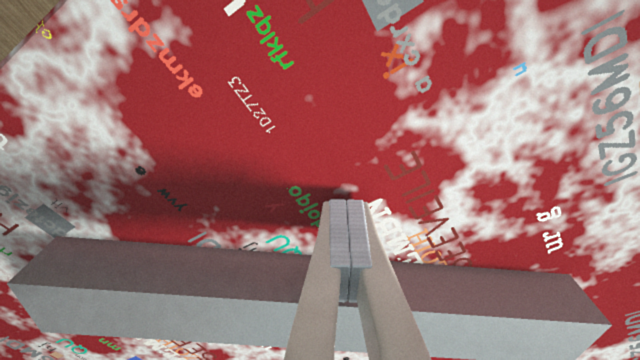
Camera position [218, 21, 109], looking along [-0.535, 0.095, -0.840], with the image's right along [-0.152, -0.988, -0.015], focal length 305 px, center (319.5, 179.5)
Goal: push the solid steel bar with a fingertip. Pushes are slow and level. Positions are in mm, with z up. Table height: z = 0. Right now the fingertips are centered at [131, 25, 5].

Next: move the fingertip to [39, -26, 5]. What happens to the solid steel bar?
It slides, and turns clockwise by about 20° (seen from above).

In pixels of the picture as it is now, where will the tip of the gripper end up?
[448, 328]

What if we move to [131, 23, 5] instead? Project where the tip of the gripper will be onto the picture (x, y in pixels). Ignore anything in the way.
[347, 218]

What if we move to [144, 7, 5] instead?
[383, 188]

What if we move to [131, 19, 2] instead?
[358, 211]
